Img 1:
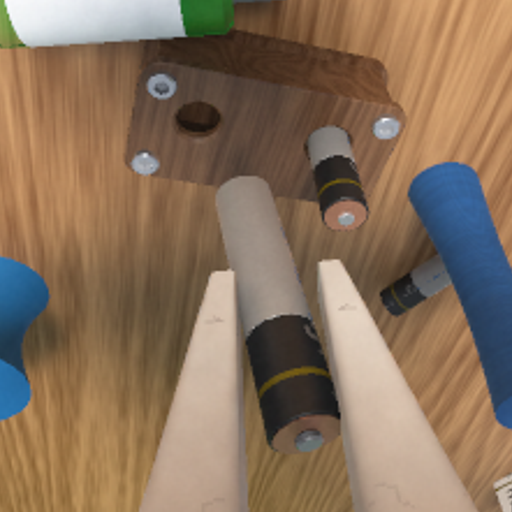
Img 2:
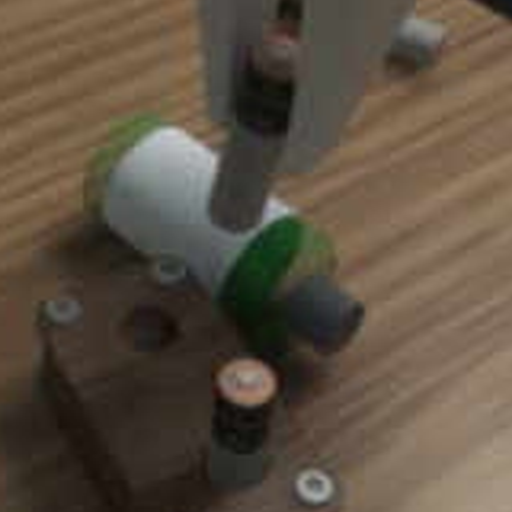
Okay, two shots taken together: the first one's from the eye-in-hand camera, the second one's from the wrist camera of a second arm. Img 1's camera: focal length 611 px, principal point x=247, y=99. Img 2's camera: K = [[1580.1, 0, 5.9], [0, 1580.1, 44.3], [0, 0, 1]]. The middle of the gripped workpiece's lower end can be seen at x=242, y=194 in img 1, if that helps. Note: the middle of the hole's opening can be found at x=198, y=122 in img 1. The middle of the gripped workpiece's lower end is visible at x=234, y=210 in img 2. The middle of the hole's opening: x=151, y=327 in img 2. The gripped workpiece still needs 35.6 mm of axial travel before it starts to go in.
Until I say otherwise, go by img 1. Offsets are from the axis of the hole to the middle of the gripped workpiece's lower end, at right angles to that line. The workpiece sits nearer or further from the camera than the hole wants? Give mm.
Nearer, 10.2 mm.
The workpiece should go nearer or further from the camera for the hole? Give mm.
Further, 10.2 mm.
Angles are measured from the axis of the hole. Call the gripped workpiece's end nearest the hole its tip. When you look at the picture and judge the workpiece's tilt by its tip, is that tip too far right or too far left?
The tip is too far left.
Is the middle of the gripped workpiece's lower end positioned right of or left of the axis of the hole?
Right
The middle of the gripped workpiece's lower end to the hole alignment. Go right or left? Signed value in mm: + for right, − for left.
-9.2
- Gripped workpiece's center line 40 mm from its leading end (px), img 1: x=299, y=405
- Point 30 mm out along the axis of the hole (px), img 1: x=195, y=212
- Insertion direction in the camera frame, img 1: [-0.05, -0.58, 0.81]
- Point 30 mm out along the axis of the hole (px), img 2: x=157, y=227
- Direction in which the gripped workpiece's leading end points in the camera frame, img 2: [-0.06, 0.65, 0.76]
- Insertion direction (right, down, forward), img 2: [0.02, 0.74, 0.67]
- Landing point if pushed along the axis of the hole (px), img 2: x=220, y=331
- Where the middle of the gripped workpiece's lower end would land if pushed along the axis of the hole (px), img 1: x=236, y=87
